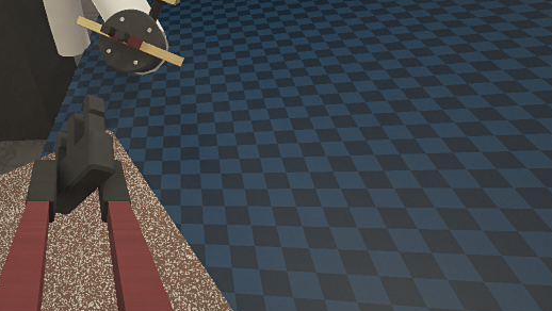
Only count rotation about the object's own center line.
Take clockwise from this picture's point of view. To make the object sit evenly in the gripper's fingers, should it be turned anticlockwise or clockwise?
Anticlockwise
